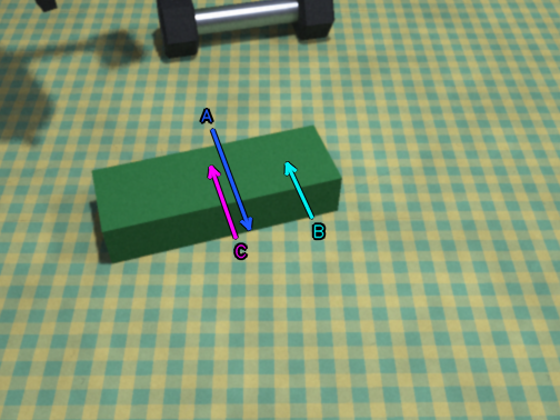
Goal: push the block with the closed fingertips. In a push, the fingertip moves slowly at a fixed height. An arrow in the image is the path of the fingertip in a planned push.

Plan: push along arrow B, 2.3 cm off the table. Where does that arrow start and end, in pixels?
From (311, 217) to (287, 164)

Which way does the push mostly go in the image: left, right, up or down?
up

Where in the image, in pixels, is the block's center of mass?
(217, 191)

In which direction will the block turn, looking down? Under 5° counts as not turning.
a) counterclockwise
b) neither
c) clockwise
a
